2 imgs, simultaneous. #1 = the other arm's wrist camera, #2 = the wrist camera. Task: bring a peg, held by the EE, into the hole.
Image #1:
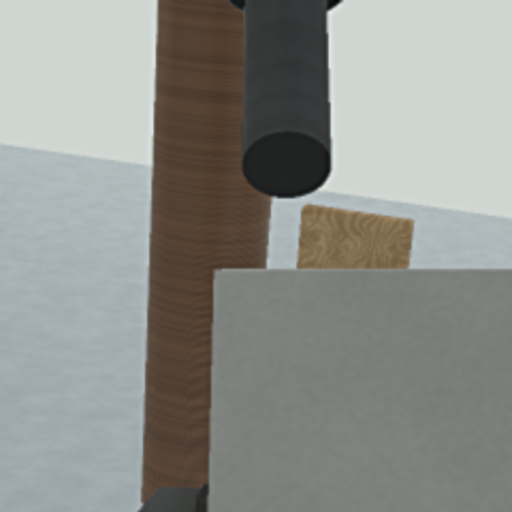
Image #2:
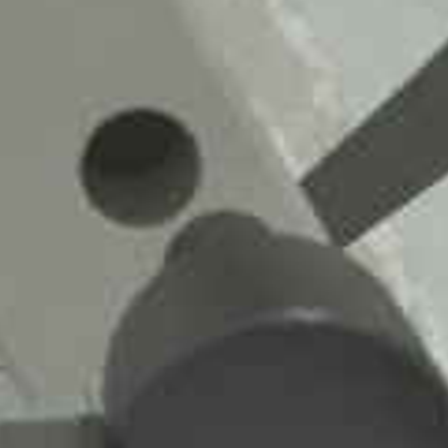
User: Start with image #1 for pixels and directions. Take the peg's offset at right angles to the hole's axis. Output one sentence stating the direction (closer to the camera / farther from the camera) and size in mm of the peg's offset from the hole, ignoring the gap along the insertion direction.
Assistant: The peg is 3 mm closer to the camera.
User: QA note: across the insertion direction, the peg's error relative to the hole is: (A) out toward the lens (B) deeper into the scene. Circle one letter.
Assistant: A
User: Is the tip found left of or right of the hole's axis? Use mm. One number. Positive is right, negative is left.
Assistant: -7
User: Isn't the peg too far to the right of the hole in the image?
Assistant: No
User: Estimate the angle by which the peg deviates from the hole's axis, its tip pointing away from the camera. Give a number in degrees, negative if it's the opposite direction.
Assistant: -1
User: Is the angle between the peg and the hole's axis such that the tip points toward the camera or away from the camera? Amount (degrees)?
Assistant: Toward, 1 deg
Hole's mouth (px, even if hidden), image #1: [356, 329]
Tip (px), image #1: [286, 166]
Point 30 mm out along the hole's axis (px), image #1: [347, 125]
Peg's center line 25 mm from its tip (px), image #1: [286, 18]
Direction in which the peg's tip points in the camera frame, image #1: [0.00, 0.85, -0.52]
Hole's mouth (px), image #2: [140, 170]
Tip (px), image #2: [224, 272]
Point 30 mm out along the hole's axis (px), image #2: [159, 231]
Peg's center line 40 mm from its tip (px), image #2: [265, 402]
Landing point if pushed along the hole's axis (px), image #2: [204, 225]
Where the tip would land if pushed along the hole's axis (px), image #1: [288, 315]
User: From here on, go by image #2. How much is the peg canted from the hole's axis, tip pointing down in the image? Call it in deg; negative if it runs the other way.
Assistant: 0
